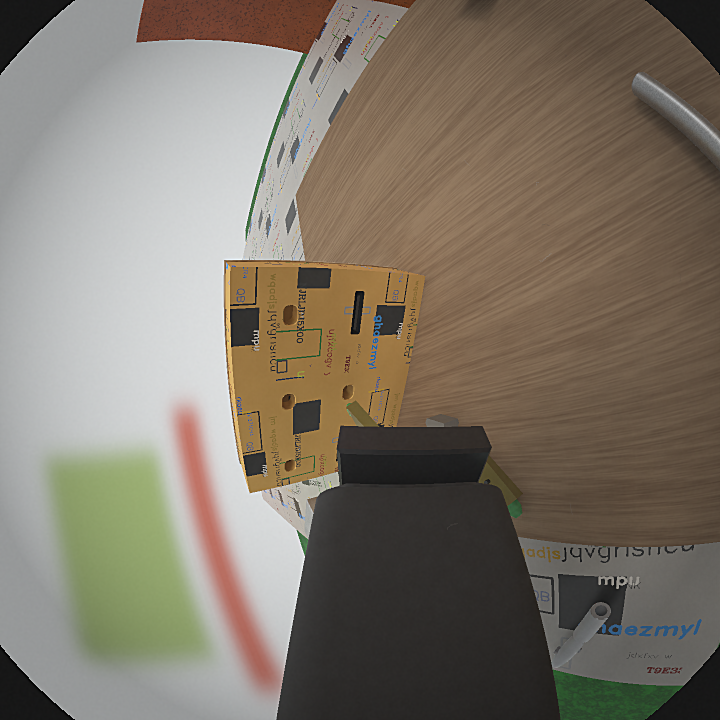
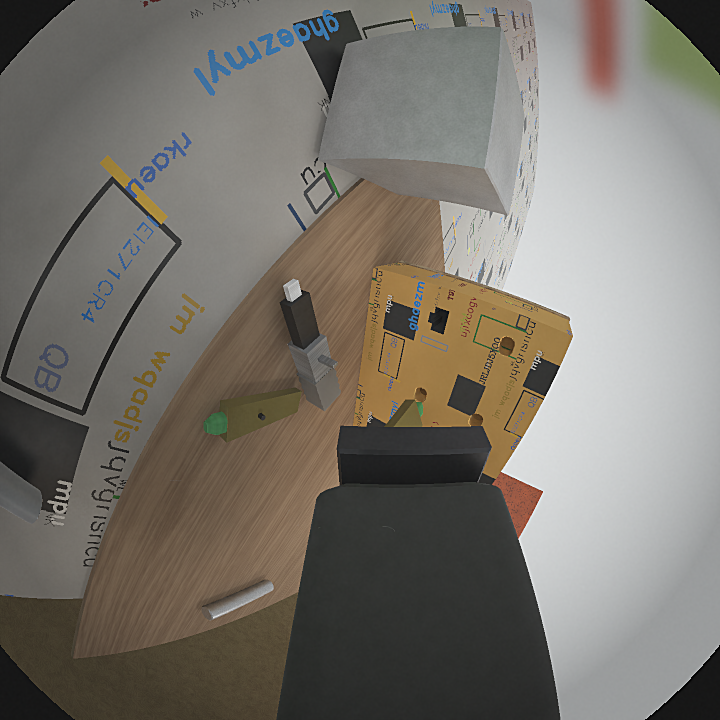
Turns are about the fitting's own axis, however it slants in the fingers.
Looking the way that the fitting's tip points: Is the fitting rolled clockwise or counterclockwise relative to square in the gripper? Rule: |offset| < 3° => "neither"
Counterclockwise
